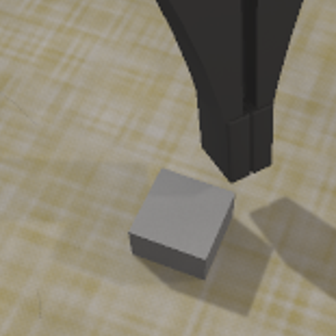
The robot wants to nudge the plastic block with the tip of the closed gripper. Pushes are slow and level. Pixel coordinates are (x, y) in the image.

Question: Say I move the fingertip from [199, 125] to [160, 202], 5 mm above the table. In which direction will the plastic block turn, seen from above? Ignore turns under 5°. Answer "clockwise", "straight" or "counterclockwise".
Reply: counterclockwise
